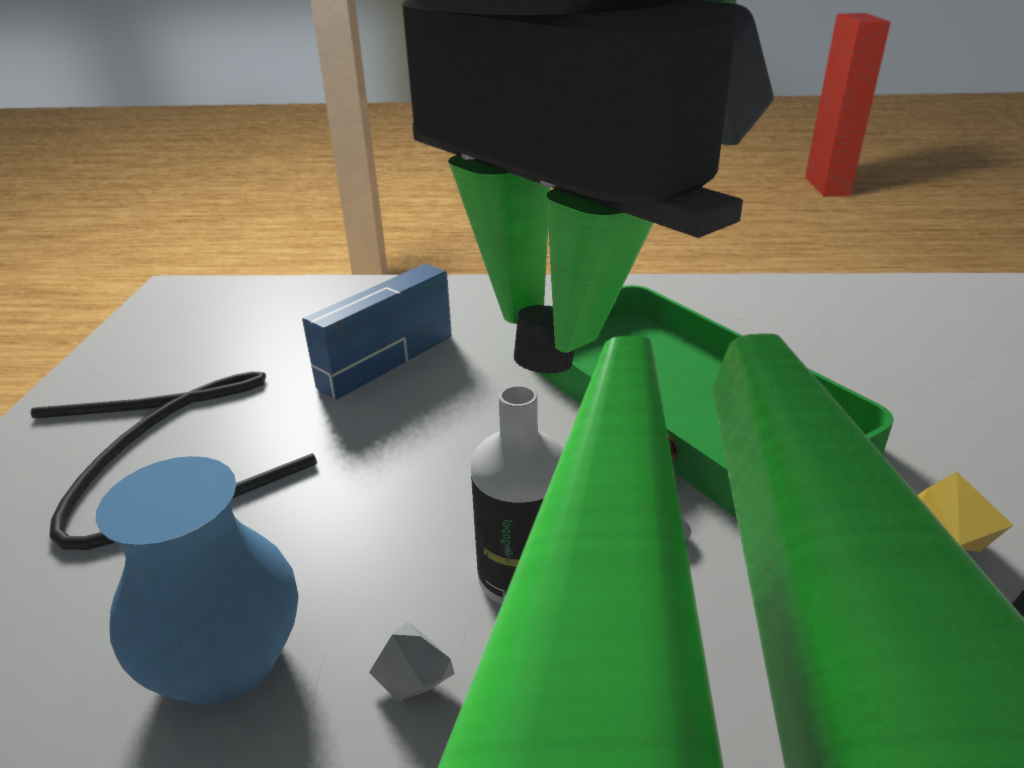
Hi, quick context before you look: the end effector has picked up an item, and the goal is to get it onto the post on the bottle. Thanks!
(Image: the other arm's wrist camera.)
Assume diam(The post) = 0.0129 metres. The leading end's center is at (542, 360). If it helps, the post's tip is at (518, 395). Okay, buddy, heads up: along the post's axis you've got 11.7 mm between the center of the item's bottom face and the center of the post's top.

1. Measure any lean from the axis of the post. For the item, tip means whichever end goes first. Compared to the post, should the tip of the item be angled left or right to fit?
Right.
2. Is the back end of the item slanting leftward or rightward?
It slants rightward.
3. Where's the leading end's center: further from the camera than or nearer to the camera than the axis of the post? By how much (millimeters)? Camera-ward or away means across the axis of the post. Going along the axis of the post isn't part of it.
further, 3 mm
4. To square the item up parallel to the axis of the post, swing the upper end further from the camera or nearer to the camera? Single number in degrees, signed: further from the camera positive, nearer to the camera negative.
-5.7
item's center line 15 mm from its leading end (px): (548, 317)
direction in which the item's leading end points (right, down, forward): [-0.09, 0.88, 0.46]
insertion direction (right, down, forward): [0.02, 0.84, 0.54]
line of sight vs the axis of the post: 56.5°
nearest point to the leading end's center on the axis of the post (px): (517, 364)
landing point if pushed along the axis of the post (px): (542, 390)
